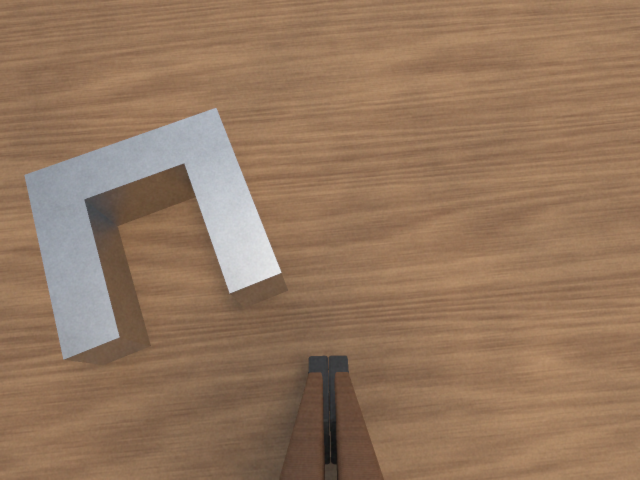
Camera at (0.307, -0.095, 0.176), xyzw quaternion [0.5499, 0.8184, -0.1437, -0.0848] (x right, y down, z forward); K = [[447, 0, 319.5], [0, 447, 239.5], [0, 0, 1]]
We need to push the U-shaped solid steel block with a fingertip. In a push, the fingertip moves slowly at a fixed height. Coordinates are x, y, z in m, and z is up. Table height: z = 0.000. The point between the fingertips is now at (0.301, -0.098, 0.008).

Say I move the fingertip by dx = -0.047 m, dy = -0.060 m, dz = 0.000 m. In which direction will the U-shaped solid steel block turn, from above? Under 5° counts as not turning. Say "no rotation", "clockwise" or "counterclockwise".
counterclockwise

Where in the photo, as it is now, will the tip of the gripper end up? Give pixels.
(236, 206)

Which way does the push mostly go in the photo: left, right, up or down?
up

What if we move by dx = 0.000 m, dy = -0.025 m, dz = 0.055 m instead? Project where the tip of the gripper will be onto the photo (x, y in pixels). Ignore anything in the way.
(237, 328)

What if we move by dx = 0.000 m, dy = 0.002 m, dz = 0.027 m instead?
(333, 374)
